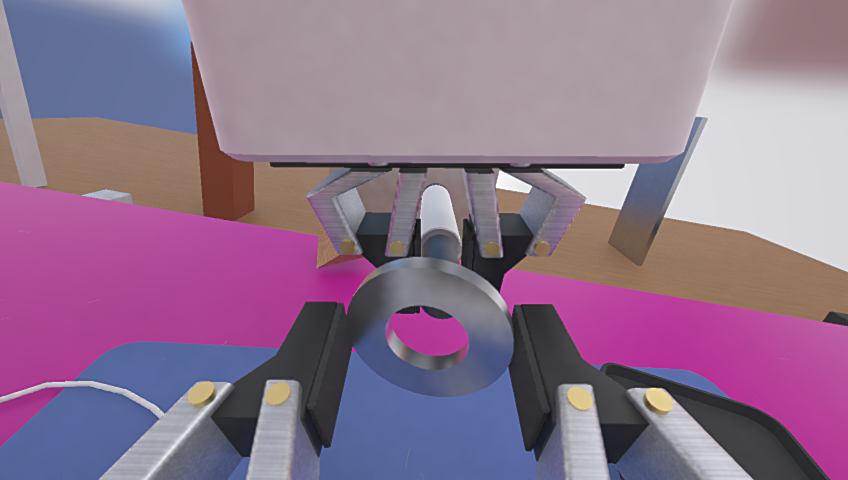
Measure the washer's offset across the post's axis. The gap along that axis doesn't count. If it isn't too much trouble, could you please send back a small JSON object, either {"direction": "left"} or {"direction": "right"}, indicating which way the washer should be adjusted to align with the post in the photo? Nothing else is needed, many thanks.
{"direction": "right"}
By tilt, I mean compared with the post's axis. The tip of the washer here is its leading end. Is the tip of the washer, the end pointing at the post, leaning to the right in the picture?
Yes
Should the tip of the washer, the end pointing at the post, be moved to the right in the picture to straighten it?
No
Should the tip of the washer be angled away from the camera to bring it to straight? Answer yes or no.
yes
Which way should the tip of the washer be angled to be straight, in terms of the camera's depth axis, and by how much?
Away from the camera, 8°
